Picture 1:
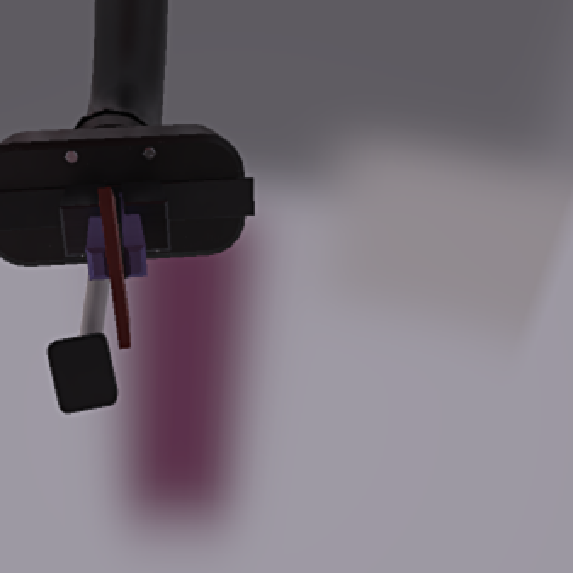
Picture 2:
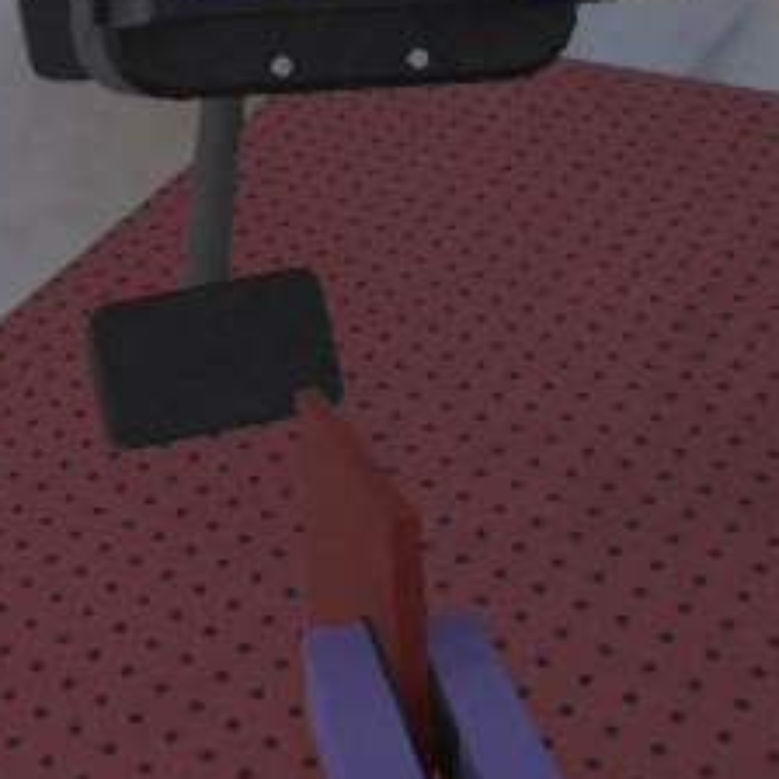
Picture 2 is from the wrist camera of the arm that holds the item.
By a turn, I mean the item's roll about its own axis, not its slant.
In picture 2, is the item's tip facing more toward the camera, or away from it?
away
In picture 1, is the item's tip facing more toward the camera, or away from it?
toward
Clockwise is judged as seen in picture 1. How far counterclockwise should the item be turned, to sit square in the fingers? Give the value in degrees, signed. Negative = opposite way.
-2.2
